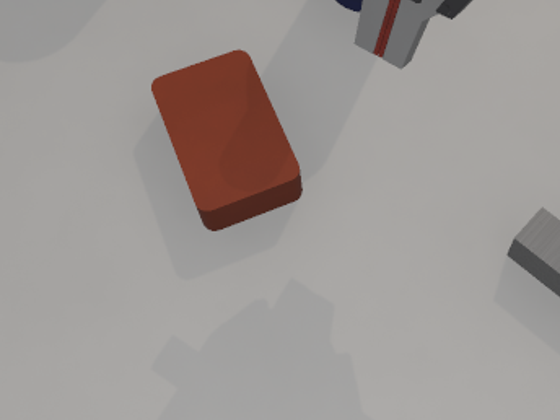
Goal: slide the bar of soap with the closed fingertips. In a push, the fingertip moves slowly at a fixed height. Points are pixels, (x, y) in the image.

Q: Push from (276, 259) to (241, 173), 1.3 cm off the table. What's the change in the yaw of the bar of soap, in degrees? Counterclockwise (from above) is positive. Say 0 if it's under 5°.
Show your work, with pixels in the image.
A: In the image, it goes mostly up.
The center of mass is at (226, 138).
The push's line passes through the center of mass.
Pushing up, through the center of mass, slides it with almost no turn.
Answer: 0
